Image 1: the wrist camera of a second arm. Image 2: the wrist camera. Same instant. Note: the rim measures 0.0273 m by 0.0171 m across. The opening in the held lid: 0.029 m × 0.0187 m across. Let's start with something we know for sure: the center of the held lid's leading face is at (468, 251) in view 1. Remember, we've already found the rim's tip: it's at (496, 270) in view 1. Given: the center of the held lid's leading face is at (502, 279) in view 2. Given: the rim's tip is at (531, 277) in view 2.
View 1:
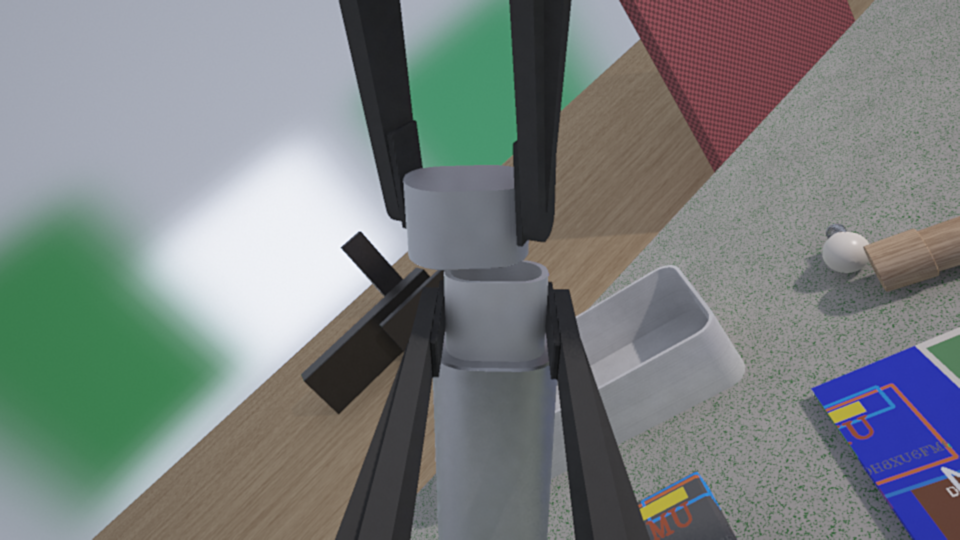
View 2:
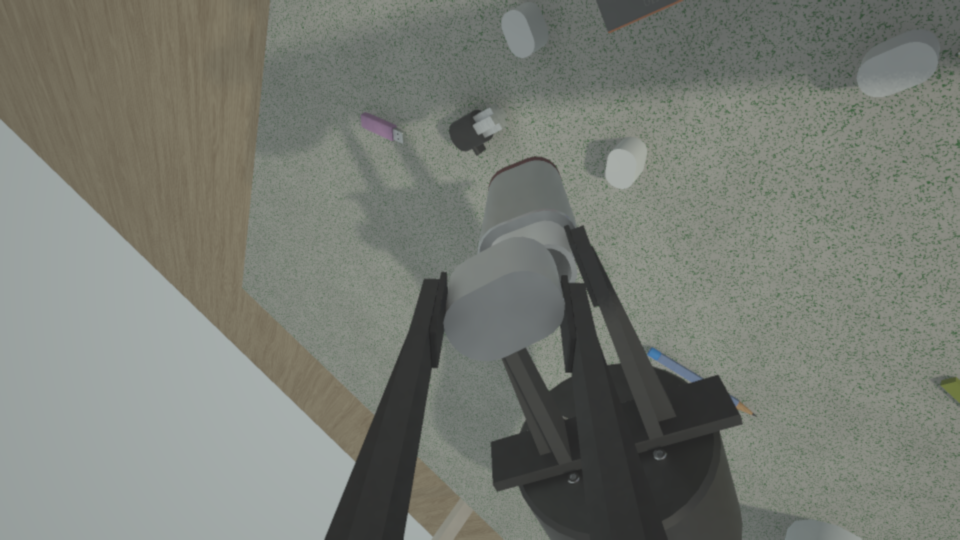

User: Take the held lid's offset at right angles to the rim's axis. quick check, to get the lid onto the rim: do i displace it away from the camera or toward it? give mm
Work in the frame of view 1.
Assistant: toward the camera, 4 mm

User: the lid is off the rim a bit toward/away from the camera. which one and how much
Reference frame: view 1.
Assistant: away, 4 mm

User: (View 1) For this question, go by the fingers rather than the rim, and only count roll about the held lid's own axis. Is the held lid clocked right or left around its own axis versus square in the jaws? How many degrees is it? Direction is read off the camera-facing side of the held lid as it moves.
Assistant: right, 31.3°

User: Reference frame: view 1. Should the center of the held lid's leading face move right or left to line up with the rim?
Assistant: right

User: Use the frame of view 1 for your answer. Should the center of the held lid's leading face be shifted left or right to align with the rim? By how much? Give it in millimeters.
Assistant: right, 7 mm

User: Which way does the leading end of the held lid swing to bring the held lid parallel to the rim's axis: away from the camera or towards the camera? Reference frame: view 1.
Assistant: towards

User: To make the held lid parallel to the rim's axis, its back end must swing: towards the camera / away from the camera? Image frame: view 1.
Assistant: away

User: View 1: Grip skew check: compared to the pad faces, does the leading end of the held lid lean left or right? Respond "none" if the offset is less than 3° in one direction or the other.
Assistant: none

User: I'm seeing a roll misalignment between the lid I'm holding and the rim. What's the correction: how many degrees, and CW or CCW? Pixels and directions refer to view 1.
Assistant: 8.1° CW

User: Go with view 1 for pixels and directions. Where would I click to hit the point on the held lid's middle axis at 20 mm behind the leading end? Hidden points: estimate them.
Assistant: (467, 179)

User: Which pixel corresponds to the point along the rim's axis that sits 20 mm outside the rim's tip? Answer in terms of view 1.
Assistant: (497, 196)

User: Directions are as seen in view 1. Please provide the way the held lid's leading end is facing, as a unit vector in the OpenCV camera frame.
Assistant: [0.00, 0.89, 0.45]

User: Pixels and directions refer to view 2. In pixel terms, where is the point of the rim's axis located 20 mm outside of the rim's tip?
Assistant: (533, 308)

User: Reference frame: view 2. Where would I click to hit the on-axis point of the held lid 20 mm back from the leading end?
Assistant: (503, 317)

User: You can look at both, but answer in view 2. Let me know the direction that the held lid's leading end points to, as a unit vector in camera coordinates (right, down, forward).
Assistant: [0.02, -0.47, 0.88]

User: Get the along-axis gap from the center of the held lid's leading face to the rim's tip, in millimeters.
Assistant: 4 mm

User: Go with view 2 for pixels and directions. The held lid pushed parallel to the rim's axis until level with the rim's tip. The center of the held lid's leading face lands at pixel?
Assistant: (502, 274)

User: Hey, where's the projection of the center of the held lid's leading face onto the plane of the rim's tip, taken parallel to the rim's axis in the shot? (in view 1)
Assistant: (468, 264)
